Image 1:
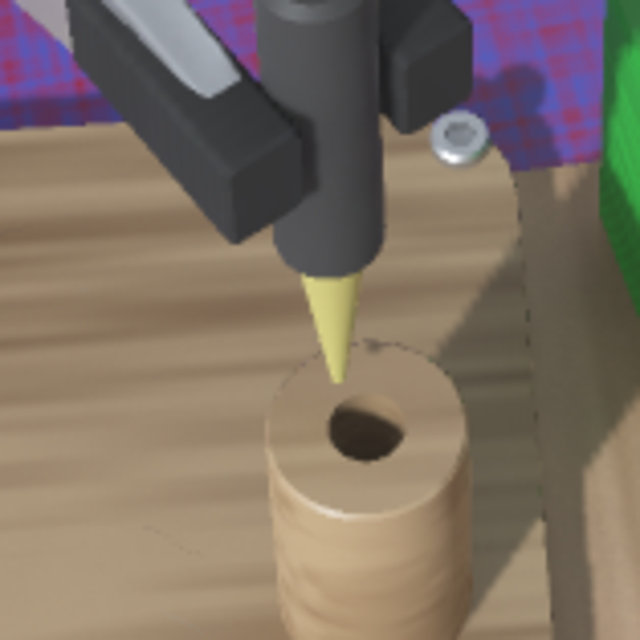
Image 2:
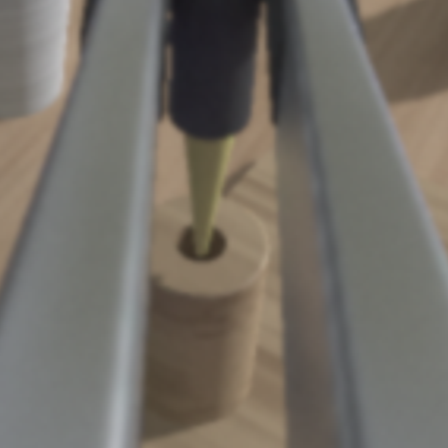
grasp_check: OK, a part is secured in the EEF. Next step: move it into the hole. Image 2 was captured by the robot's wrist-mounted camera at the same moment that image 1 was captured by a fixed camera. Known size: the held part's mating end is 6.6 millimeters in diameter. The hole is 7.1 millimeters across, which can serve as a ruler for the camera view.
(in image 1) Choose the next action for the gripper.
Shift the part 2.3 mm right and 3.7 mm toward the camera. Then push it straight in.
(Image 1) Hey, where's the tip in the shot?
x=338, y=376
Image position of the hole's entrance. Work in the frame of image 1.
x=367, y=427
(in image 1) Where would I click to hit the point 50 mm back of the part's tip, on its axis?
x=318, y=65
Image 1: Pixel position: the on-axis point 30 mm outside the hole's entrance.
x=357, y=252
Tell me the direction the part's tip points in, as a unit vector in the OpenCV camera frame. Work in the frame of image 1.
[-0.06, 0.63, 0.77]
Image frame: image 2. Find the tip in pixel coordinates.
x=200, y=251
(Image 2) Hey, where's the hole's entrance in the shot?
x=200, y=242
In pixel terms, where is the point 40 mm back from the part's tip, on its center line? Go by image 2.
x=216, y=2
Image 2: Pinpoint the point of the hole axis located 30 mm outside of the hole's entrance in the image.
x=211, y=71
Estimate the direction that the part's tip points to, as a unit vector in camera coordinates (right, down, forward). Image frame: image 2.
[-0.02, 0.80, 0.60]
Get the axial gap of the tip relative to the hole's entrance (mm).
3.1 mm
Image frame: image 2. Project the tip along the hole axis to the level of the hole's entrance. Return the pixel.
x=199, y=267
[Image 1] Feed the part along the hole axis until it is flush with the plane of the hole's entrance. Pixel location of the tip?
x=340, y=394
